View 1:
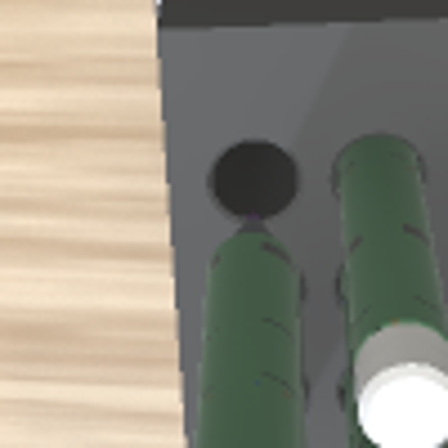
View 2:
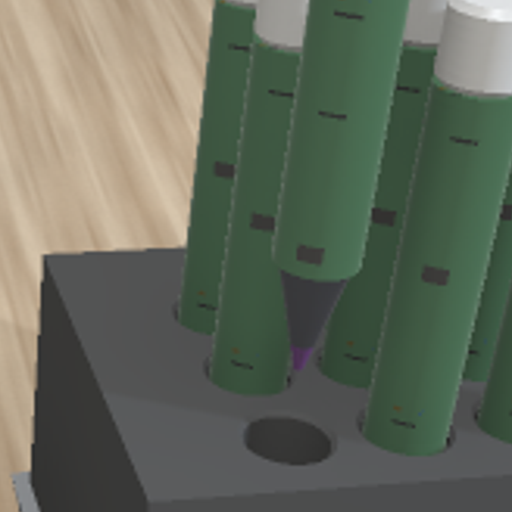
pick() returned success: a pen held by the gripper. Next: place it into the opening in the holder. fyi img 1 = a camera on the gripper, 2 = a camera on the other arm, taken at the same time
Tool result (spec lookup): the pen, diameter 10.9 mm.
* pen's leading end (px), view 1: x=253, y=216
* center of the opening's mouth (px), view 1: x=255, y=182
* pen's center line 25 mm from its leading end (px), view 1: x=251, y=309
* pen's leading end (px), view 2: x=298, y=368
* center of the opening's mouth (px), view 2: x=287, y=436
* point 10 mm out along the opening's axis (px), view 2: x=298, y=373
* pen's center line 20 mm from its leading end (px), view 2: x=321, y=230
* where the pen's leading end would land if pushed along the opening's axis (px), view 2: x=286, y=437
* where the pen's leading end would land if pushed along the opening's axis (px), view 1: x=253, y=181
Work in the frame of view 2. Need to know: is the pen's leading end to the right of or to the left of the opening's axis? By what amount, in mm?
0 mm
